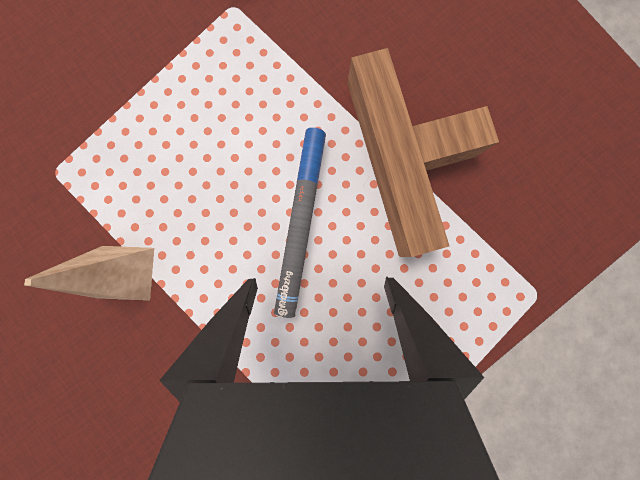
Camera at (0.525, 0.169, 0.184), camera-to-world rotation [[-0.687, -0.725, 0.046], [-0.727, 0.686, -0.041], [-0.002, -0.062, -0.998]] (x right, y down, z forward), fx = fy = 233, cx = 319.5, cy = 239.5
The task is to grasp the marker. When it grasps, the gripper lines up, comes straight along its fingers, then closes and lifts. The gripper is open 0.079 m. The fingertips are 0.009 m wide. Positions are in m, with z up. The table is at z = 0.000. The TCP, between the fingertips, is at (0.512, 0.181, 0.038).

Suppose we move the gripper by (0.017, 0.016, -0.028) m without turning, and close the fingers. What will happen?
It's held firmly, and lifts cleanly.
